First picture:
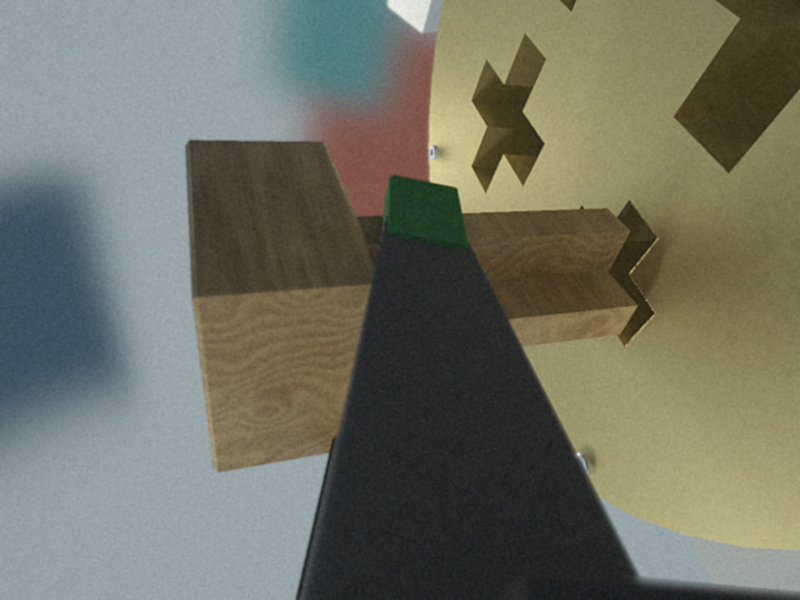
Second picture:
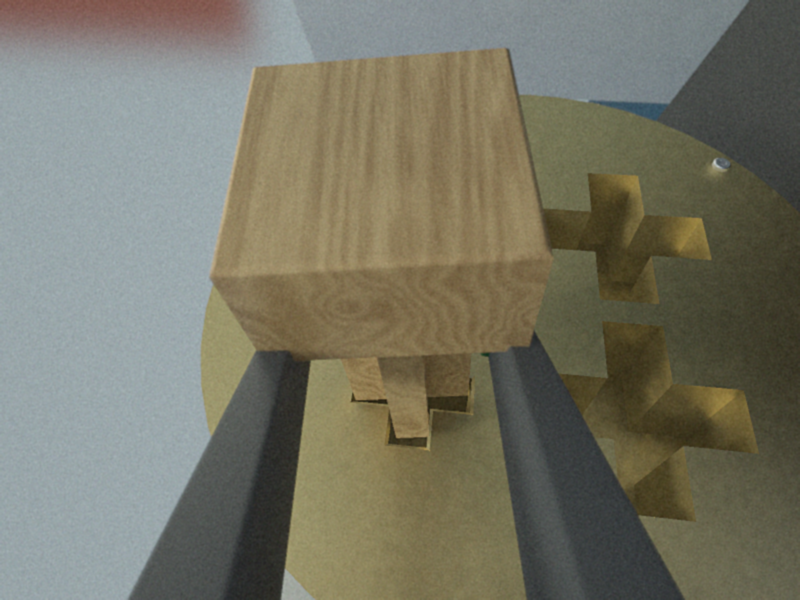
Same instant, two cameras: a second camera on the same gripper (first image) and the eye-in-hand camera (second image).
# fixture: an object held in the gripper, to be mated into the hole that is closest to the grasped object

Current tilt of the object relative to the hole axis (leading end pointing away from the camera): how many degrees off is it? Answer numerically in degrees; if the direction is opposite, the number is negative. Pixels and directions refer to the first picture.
-1
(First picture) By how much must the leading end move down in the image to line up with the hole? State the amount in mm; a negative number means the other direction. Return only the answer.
-0.2
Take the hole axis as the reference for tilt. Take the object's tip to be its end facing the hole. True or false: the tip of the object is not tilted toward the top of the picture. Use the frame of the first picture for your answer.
False
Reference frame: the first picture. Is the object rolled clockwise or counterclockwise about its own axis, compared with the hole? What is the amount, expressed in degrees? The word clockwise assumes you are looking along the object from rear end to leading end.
counterclockwise, 8 degrees
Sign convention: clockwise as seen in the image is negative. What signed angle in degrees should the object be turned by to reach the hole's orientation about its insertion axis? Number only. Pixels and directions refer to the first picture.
-8
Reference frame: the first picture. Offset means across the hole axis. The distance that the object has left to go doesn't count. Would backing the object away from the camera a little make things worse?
Yes
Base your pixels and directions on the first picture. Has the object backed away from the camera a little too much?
Yes
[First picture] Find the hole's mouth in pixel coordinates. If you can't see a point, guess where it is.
(602, 273)
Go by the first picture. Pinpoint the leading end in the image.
(590, 274)
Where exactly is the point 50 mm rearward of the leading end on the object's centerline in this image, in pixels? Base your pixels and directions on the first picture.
(426, 287)
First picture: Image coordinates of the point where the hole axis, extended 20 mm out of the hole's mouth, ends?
(542, 275)
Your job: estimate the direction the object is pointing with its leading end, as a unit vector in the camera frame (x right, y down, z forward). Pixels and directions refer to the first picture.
[0.94, -0.08, 0.32]
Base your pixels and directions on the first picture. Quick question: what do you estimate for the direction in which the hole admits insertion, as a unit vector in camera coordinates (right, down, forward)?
[0.94, -0.05, 0.34]
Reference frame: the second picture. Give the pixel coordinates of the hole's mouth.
(413, 388)
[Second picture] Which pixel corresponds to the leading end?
(411, 383)
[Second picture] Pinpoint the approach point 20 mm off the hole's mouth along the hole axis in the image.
(412, 362)
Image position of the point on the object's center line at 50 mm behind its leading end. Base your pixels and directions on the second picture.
(400, 305)
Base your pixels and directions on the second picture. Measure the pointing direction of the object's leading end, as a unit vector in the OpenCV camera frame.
[0.07, 0.53, 0.84]
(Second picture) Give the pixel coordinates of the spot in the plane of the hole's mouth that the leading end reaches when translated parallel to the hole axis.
(411, 387)
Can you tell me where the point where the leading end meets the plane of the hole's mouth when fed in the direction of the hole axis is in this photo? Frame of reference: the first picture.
(600, 273)
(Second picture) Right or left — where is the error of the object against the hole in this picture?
Left
